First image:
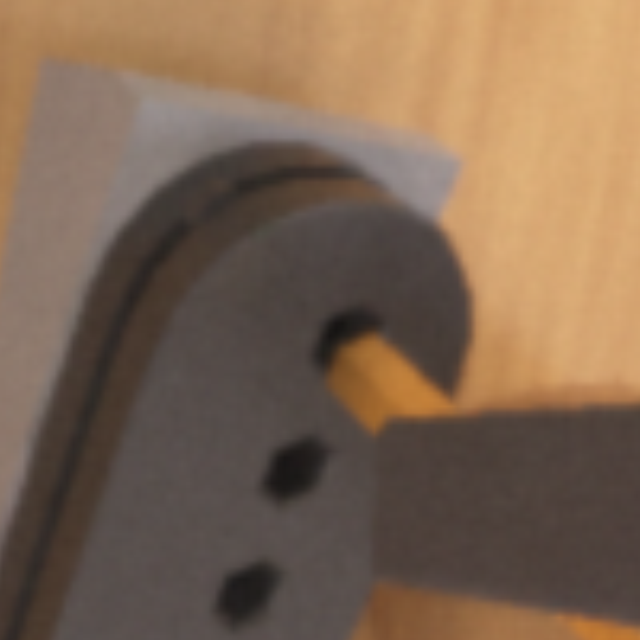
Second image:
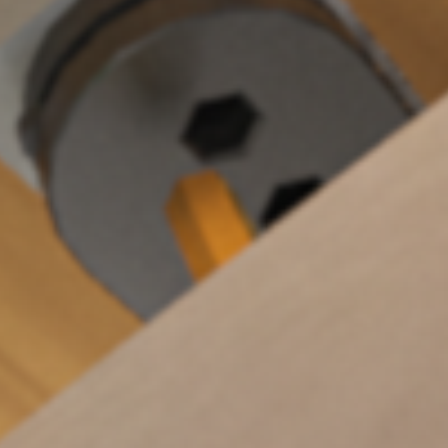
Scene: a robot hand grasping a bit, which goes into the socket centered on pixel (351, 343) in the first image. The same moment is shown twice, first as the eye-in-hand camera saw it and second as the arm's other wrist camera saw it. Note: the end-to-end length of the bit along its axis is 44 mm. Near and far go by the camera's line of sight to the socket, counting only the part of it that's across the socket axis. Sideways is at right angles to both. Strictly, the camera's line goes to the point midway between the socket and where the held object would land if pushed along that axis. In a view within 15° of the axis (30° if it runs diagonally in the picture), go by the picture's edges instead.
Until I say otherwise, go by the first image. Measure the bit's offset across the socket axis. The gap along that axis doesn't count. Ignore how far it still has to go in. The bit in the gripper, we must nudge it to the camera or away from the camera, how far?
Away from the camera, 4.5 mm.
